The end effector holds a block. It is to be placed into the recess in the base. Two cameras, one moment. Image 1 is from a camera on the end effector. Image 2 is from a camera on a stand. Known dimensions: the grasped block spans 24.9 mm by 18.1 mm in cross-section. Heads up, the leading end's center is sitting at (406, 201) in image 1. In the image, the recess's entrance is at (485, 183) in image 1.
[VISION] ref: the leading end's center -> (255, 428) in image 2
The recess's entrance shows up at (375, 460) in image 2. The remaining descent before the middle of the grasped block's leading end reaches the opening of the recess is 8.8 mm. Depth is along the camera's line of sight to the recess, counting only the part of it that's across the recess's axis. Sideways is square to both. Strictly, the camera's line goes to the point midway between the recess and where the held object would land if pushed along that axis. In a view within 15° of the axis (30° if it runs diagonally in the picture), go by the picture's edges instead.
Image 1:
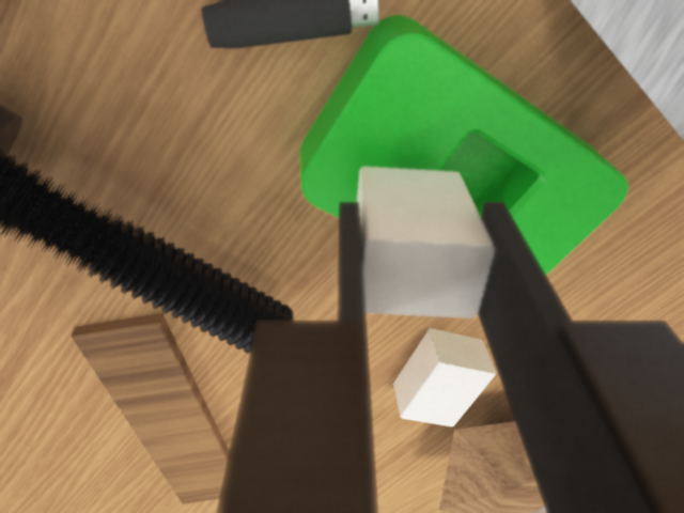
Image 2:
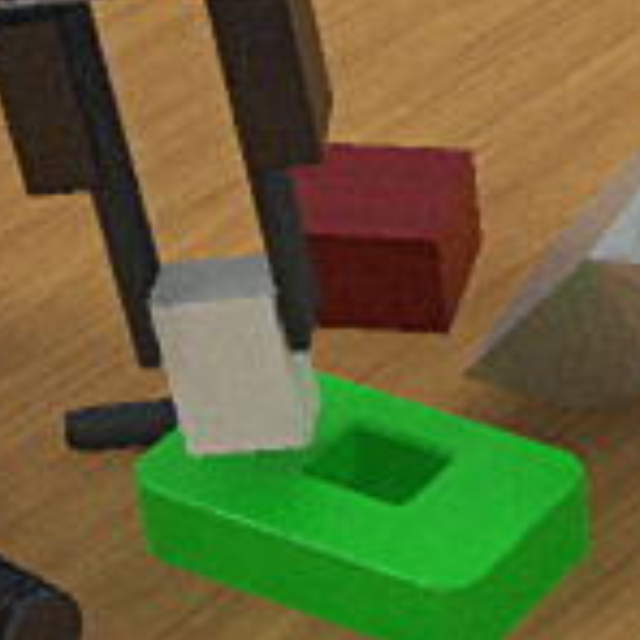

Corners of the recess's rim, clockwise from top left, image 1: (472, 131), (544, 177), (496, 228), (426, 190)
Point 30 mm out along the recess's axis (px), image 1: (526, 248)
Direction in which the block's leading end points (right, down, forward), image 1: [0.00, -0.55, 0.83]
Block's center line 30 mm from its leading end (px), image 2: (221, 298)
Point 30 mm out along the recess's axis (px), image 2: (358, 336)
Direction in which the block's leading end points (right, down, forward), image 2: [0.10, 0.76, 0.64]
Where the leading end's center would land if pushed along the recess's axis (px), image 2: (261, 463)
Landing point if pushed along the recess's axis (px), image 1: (400, 185)

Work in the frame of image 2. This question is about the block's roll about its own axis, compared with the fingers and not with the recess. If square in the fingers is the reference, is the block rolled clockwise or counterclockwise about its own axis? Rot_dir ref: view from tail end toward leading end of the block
Clockwise

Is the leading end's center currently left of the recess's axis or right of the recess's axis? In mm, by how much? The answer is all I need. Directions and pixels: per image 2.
Left, 23 mm

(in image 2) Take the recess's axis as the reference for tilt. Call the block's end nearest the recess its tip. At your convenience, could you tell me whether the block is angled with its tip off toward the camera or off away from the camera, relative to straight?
Toward

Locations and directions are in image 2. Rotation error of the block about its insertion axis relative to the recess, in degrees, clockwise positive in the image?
-28.7

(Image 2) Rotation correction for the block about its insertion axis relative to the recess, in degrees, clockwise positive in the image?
+28.7

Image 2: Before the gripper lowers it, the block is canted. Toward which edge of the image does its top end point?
Left
